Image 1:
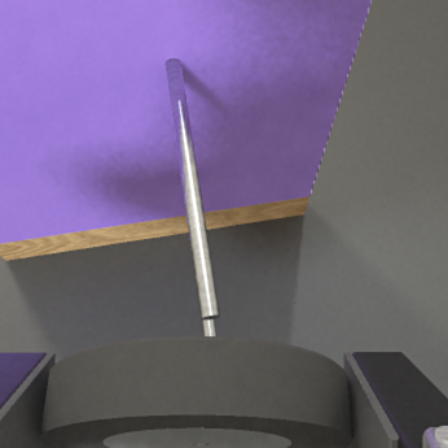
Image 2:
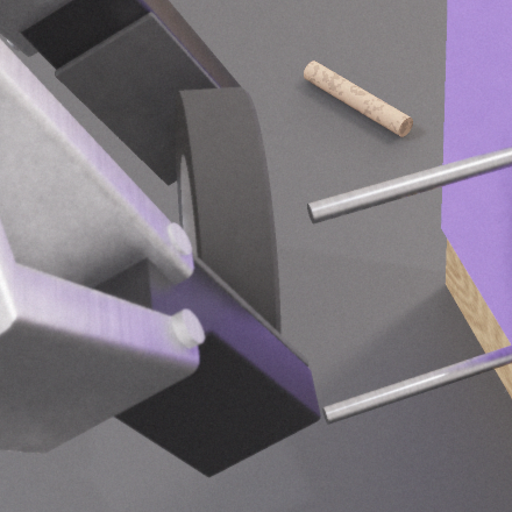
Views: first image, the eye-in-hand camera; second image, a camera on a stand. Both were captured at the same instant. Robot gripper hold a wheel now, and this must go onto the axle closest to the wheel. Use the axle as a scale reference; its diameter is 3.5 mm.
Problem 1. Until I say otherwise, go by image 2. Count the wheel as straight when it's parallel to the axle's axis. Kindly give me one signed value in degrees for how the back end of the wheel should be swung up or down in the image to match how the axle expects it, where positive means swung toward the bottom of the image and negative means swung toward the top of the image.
+11°
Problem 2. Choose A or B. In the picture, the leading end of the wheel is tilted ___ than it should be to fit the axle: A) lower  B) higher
A
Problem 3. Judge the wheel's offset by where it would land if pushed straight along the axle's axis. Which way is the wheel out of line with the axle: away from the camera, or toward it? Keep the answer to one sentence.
It is out of line away from the camera.
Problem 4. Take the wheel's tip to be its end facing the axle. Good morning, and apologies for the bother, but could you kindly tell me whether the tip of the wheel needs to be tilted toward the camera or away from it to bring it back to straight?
Away
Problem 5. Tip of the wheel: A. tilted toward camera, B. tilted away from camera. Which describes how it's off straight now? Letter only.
A
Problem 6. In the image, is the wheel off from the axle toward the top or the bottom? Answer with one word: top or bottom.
bottom
